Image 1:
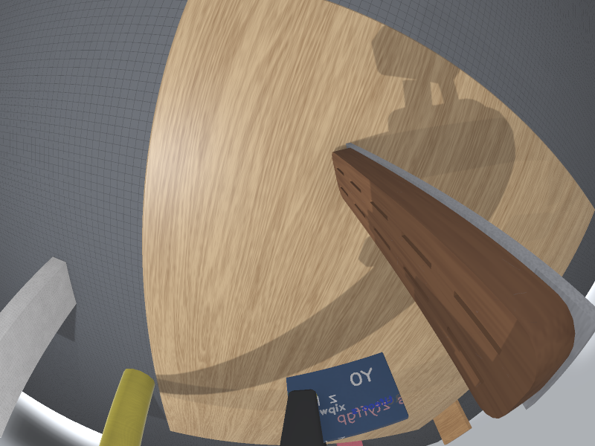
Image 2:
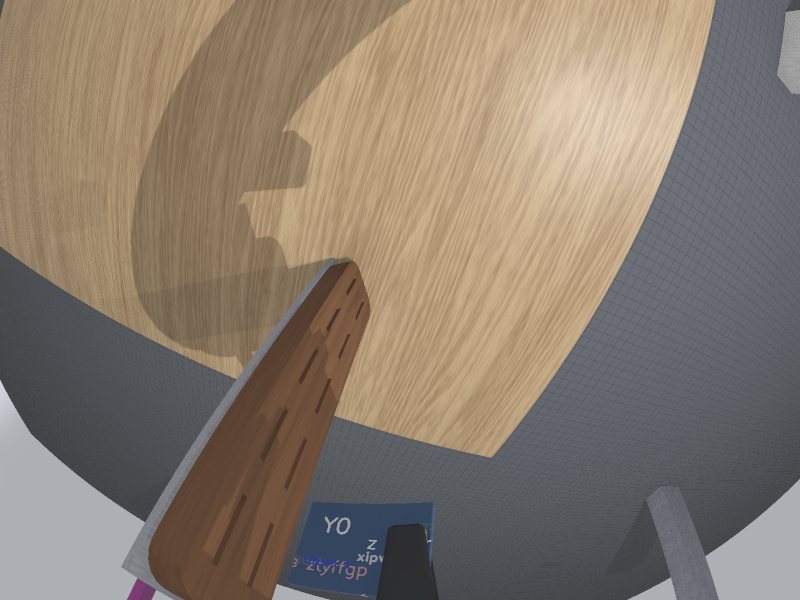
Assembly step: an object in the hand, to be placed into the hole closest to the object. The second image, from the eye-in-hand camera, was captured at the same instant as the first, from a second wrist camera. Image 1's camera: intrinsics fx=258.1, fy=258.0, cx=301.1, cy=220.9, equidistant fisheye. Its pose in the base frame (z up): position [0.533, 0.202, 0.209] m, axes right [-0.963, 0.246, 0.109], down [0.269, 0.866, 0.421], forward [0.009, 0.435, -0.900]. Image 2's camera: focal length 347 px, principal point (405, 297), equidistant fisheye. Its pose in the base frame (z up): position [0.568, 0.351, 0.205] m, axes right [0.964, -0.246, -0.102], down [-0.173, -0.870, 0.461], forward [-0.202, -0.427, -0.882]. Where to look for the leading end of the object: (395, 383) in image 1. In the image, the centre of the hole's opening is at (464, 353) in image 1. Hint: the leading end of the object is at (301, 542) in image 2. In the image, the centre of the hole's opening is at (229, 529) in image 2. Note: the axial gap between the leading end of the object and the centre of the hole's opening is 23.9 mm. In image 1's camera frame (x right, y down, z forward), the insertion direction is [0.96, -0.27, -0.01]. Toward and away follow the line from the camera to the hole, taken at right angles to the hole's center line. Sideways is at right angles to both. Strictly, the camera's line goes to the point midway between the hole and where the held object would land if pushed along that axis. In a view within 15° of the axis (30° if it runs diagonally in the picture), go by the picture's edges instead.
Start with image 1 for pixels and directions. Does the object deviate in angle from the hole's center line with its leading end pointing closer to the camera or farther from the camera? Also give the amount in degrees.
0°
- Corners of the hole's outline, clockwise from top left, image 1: (447, 325), (484, 381), (481, 384), (446, 329)
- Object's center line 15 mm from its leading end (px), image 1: (346, 398)
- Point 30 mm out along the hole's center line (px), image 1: (375, 390)
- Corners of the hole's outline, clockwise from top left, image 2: (242, 493), (247, 498), (217, 566), (211, 563)
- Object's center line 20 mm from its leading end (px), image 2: (378, 548)
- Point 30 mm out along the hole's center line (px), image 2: (323, 545)
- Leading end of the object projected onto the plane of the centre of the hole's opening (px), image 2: (230, 529)
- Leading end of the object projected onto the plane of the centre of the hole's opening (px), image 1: (464, 353)

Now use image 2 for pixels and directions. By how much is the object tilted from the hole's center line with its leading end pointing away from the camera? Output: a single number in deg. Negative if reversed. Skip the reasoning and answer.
0
